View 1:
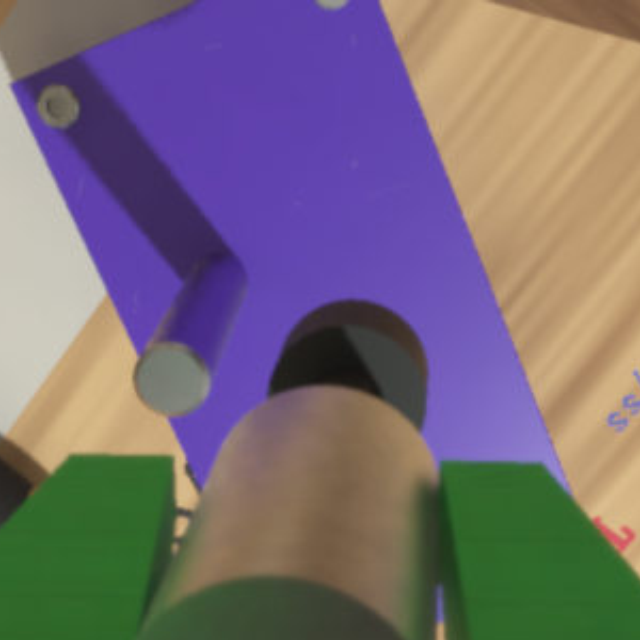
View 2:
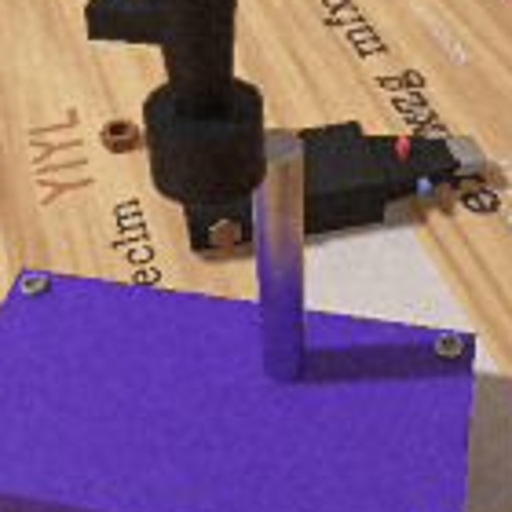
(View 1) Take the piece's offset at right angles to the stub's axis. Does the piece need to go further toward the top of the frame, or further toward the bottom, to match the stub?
Further toward the bottom

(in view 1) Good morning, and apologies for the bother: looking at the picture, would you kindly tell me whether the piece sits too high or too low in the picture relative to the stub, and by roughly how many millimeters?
Too high, by 4 mm

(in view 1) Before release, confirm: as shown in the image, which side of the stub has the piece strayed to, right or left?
Right

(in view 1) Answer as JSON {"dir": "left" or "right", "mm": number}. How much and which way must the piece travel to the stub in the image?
{"dir": "left", "mm": 21}

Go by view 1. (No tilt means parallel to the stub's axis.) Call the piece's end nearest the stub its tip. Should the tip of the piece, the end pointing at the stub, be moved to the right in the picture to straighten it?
No

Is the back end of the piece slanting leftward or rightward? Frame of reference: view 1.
It slants leftward.

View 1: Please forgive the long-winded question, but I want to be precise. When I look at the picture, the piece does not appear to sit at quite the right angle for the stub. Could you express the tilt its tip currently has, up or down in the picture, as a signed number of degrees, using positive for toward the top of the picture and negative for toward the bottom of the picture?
+2°

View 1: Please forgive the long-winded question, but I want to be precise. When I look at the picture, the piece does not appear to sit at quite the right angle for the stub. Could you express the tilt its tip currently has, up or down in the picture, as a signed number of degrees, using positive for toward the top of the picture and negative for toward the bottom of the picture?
+2°
